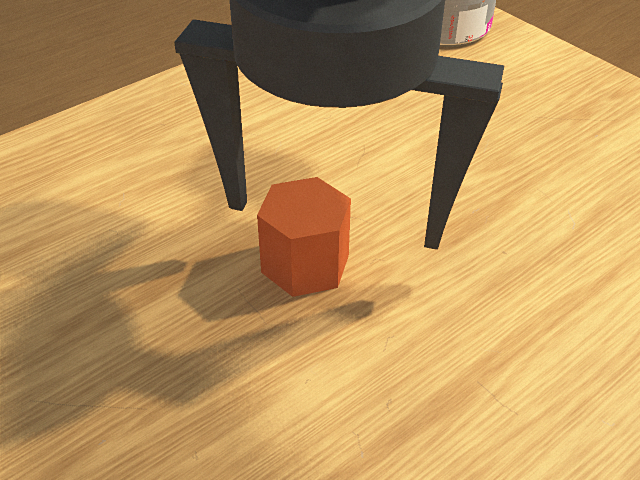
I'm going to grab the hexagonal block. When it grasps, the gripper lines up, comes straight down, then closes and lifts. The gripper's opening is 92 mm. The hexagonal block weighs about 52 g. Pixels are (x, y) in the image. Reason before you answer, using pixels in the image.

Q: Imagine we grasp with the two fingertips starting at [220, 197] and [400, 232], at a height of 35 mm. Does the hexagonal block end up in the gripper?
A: Way in: clear.
The fingers overlap it by 6 mm from their tips.
Width at the pads: 40 mm
Once gripped, the pads press on it head-on.
Weight: about 52 g
Center of mass: [305, 236], 1 mm horizontally from the middle of where it's gripped
The pads can hold that.
Answer: Yes.
